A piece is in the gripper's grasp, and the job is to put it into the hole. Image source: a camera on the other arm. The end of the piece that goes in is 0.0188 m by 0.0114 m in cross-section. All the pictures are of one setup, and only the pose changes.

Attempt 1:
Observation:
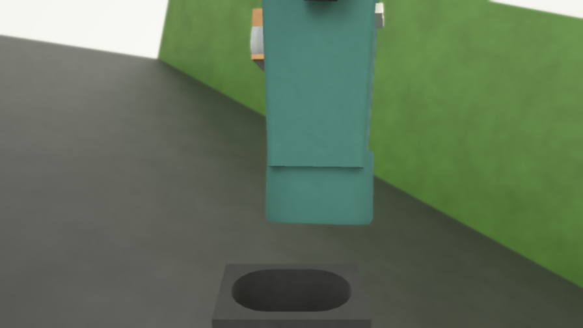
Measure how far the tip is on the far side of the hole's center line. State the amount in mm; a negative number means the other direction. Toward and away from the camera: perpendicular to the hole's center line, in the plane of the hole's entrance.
2

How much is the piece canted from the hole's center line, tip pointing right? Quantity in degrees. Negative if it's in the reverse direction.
-0.8

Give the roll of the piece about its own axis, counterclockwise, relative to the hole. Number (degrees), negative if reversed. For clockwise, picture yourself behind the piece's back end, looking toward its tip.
-11.6

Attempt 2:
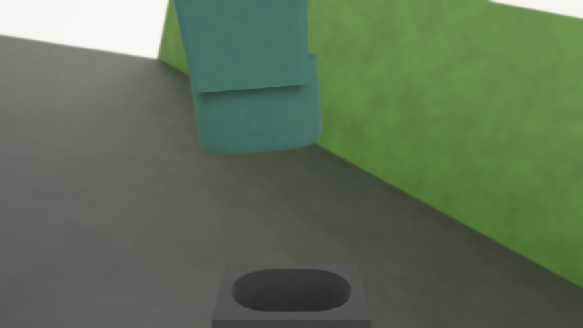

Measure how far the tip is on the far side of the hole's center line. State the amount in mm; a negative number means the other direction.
-4

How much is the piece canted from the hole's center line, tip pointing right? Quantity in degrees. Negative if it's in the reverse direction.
5.0

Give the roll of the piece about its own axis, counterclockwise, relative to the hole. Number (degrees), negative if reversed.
-2.0
